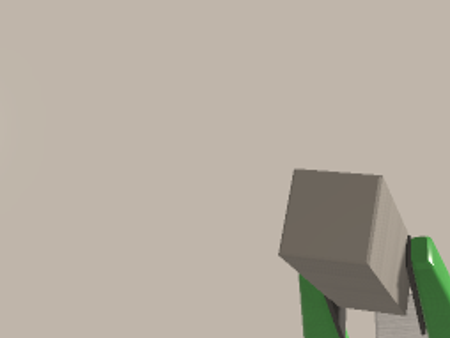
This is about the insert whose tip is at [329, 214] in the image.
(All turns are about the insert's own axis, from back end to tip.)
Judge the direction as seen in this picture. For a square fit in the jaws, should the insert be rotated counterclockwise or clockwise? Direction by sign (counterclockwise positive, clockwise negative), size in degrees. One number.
+12
